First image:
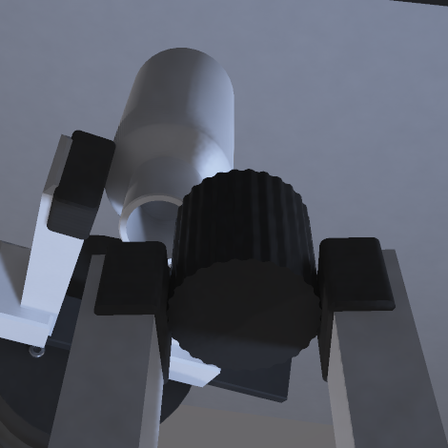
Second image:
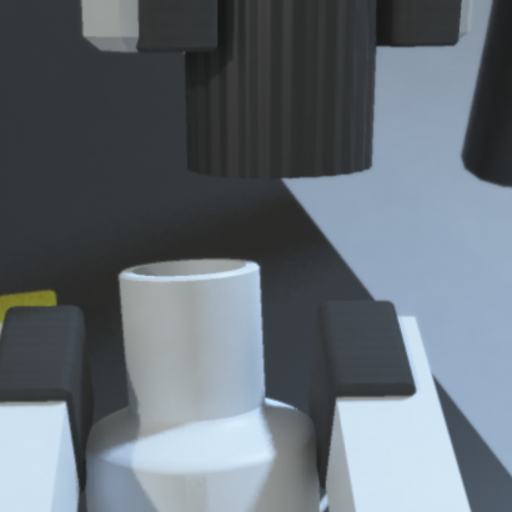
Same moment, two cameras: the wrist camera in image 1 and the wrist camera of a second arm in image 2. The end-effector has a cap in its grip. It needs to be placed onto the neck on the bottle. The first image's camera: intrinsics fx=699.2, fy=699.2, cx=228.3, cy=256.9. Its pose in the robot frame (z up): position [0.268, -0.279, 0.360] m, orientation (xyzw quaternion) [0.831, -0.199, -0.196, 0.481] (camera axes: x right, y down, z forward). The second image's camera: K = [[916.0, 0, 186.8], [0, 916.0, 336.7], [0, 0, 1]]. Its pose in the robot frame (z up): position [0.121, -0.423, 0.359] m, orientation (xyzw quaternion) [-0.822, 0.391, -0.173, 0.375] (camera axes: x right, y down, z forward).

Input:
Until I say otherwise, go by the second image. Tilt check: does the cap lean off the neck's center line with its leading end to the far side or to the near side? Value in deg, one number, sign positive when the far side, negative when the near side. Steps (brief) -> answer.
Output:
Leading end at (278, 166)
10 mm back along its center line: (279, 85)
If it were straight, that would be at (275, 86)
The difference has a component of 0.6 px to the near side
At about 0.65 px/mm, that's 0.6 / 0.65 = 0.9 mm
Its rear end leans asin(0.9 / 10) = 5° that way, so its leading end points to the far side
Final answer: 5
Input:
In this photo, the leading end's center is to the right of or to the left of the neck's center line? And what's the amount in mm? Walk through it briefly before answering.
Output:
Leading end at (278, 166), neck at (188, 267)
Gap along the axis ≈ 10.7 mm
Pushed straight on, it lands at (282, 250)
Its miss has a component of 93.6 px right
Scale that way ≈ 8.11 px/mm
Offset = 93.6 / 8.11 = 11.5 mm
Final answer: Right, 11.5 mm
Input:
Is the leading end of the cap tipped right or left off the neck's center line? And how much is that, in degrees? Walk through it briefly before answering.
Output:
Leading end at (278, 166)
10 mm back along its center line: (279, 85)
If it were straight, that would be at (275, 86)
The difference has a component of 3.4 px right
At about 8.03 px/mm, that's 3.4 / 8.03 = 0.4 mm
Its rear end leans asin(0.4 / 10) = 2° that way, so its leading end points left
Final answer: Left, 2 degrees
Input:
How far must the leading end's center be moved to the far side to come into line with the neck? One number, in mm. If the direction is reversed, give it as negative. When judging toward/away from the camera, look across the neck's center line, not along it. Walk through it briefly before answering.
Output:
The second image: leading end at (278, 166), neck at (188, 267)
The first image: leading end at (242, 225), neck at (160, 230)
Let g be the gap along the axis, d the offset away from the second image's camera, and s the offset to the right in the second image
s ≈ 11.5 mm
In the second image it looks 12.2 mm out along the axis: 0.99 g + 0.13 d - 0.01 s = 12.2
In the first image it looks -3.4 mm out along the axis: 0.53 g - 0.83 d + 0.17 s = -3.4
Solving: g = 10.7 mm, d = 13.3 mm
Final answer: -13.3
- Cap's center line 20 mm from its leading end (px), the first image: (243, 303)
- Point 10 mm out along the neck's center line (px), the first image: (155, 259)
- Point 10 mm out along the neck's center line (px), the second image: (183, 181)
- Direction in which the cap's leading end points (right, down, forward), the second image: [0.02, 0.95, 0.30]
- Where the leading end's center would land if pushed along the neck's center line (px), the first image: (241, 196)
